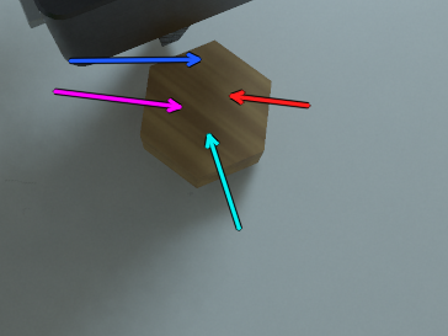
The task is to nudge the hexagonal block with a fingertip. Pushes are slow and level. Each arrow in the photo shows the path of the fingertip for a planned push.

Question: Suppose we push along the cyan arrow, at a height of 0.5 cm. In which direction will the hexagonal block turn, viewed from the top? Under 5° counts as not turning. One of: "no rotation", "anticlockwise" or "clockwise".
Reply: no rotation
